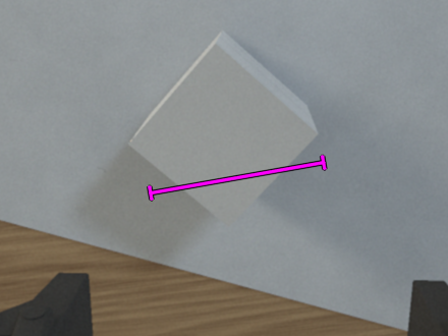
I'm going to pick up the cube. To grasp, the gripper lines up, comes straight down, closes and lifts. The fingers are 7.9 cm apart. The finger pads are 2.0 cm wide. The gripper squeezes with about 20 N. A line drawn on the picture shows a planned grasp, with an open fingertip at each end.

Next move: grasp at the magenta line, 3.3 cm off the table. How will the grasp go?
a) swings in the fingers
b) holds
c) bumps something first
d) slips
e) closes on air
d
